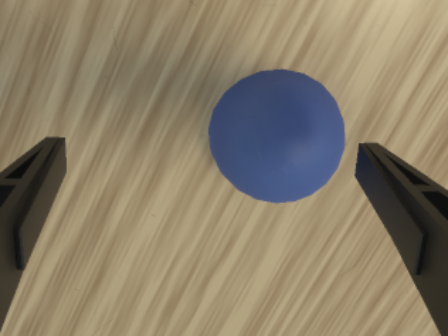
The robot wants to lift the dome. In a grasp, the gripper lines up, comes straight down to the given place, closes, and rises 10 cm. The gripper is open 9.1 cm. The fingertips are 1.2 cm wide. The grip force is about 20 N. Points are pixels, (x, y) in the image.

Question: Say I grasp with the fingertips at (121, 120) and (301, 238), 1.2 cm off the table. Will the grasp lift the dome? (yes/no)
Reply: no
